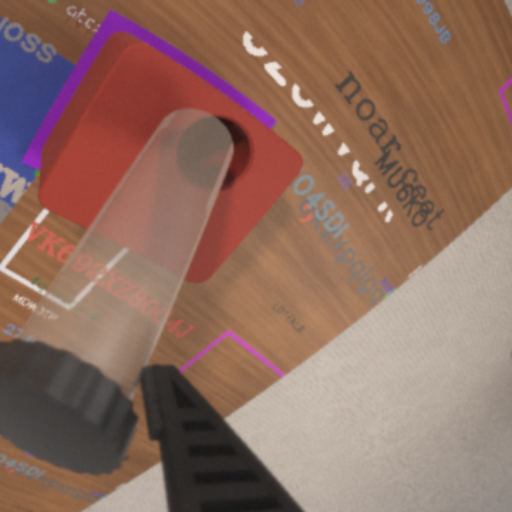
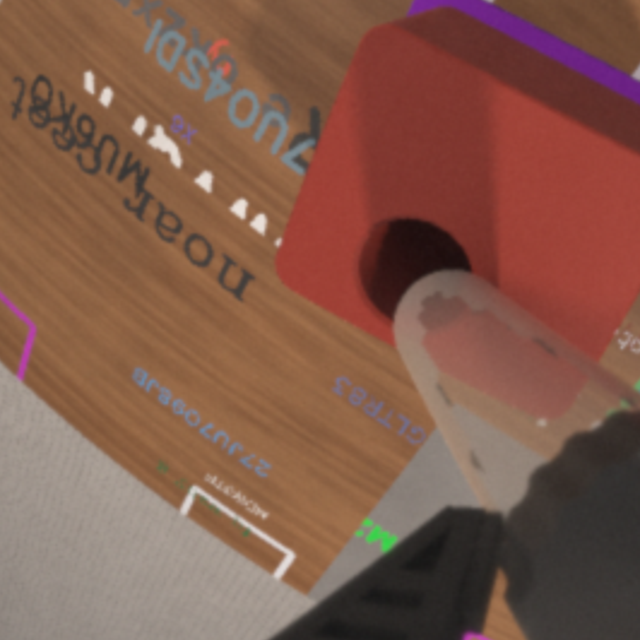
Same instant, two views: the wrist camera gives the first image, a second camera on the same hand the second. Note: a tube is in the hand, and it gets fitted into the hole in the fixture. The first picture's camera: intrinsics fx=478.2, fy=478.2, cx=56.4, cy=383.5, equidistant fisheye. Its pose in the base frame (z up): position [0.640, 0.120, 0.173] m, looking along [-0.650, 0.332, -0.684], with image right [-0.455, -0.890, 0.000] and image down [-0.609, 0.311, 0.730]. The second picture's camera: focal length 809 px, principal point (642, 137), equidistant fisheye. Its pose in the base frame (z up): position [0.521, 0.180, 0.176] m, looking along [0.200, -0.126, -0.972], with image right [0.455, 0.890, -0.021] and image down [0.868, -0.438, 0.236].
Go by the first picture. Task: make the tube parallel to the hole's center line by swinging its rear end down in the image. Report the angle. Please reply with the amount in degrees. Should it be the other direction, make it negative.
-12
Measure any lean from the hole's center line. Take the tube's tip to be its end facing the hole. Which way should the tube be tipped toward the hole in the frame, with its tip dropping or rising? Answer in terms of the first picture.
dropping
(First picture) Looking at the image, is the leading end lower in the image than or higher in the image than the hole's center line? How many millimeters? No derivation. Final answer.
higher, 7 mm
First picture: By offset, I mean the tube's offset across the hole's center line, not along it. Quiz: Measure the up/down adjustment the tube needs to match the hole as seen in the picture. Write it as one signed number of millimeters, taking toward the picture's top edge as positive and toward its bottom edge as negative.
-7 mm
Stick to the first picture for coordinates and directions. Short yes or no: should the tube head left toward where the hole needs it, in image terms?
No
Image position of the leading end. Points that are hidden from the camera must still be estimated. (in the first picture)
(195, 142)
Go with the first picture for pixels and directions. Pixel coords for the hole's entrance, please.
(214, 154)
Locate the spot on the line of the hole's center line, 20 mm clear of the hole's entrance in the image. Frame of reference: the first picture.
(230, 174)
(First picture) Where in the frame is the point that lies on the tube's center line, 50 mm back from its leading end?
(152, 222)
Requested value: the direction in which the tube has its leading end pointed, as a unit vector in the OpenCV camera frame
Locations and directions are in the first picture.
[0.43, -0.78, 0.45]
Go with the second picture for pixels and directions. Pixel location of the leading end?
(450, 326)
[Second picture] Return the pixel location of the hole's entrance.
(413, 277)
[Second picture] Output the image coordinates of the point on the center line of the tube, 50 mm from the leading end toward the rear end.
(506, 391)
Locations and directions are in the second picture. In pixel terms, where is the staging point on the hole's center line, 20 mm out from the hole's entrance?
(388, 313)
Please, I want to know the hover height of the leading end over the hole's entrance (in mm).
11 mm
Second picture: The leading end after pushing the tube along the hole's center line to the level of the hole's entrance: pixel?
(461, 306)
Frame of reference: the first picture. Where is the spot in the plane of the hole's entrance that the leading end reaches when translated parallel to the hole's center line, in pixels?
(188, 133)
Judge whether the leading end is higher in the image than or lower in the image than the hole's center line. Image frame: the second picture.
lower
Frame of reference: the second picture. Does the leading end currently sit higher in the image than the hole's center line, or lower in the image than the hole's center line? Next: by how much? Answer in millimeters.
lower, 7 mm
